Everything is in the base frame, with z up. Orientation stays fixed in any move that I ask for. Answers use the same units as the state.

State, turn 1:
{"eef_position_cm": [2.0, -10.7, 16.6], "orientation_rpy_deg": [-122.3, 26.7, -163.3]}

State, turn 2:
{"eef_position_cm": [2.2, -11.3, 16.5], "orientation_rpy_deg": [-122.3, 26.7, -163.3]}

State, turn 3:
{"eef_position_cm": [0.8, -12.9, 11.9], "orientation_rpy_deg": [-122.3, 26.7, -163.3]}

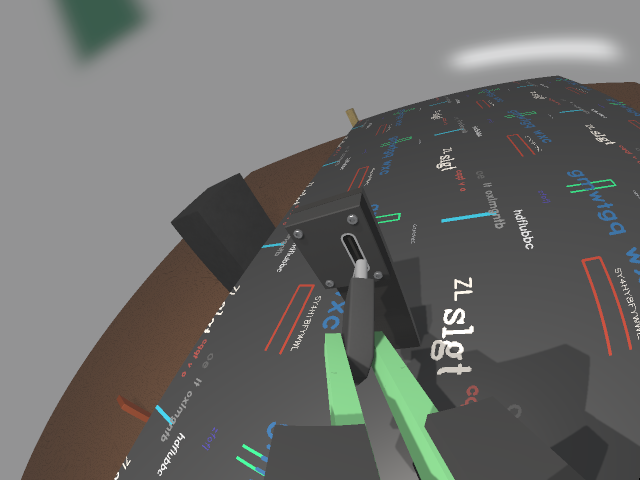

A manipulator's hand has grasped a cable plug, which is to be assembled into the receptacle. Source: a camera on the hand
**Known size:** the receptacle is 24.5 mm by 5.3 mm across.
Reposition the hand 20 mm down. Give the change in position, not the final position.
[0.0, 0.0, -2.0]
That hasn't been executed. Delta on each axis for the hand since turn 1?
[-1.2, -2.2, -4.7]
